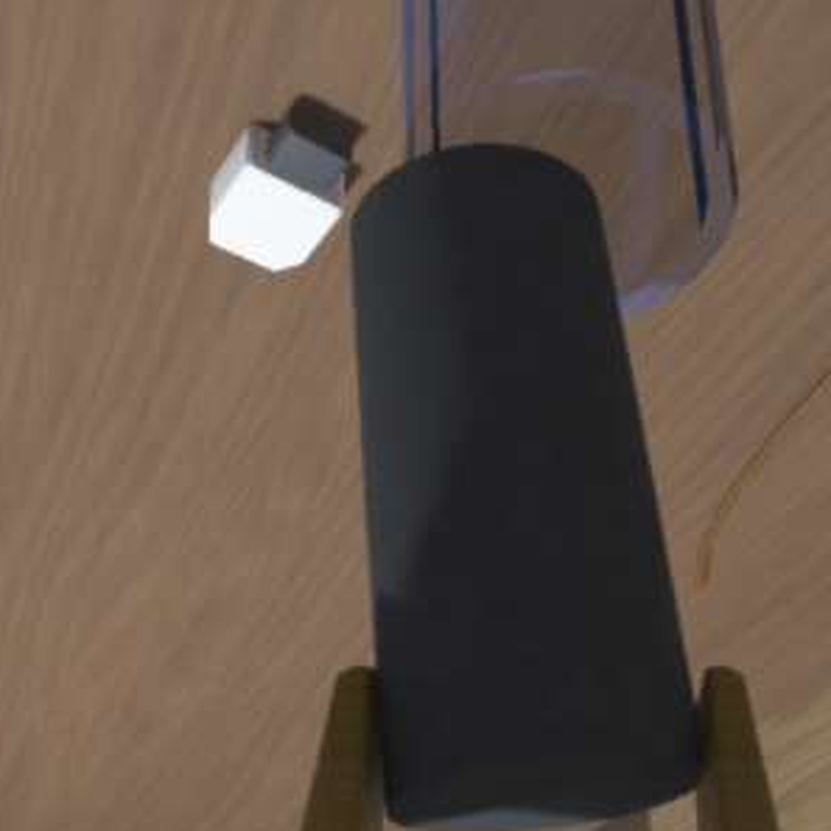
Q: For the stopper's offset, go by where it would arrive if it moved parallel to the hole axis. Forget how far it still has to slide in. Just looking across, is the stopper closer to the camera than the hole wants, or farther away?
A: closer
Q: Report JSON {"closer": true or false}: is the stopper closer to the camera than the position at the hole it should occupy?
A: {"closer": true}
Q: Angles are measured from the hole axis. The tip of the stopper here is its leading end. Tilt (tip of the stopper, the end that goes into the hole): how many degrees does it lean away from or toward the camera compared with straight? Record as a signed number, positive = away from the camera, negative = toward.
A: -7.7°
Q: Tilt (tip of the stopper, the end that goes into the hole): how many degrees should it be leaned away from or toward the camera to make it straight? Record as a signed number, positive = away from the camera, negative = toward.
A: 7.7°
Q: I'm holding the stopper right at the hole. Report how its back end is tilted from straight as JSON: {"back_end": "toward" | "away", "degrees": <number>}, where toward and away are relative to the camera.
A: {"back_end": "away", "degrees": 7.7}
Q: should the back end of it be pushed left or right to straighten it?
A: left
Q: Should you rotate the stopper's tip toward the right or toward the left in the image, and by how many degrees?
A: Toward the right, 4.3°
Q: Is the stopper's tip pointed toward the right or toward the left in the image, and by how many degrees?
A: Toward the left, 4.3°
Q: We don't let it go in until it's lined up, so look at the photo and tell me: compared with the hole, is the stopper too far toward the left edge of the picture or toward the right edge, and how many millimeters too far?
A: Toward the left edge, 7.3 mm
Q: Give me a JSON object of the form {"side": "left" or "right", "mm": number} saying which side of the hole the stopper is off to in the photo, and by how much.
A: {"side": "left", "mm": 7.3}
